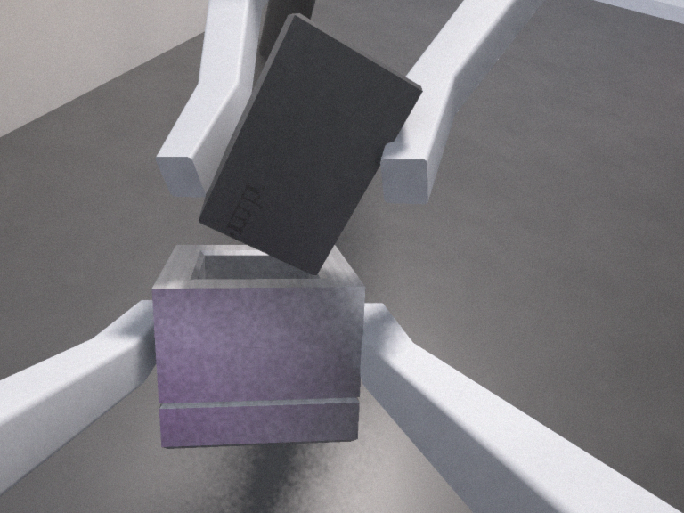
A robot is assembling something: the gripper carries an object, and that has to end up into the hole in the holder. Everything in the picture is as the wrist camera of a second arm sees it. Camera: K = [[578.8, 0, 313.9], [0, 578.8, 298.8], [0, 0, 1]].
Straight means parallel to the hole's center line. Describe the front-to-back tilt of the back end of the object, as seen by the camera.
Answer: Leaning toward the camera
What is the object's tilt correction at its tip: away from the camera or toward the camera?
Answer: The tip needs 9° toward the camera.
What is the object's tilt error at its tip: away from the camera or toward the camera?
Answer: The tip is off by 9° away from the camera.
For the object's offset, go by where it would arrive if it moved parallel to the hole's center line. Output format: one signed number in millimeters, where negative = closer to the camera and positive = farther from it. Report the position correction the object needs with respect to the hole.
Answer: 10.5
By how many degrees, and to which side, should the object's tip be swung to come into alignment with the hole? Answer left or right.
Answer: 26 degrees, right
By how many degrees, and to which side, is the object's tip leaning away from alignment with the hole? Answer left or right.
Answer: 26 degrees, left
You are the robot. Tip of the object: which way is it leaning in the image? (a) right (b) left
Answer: b
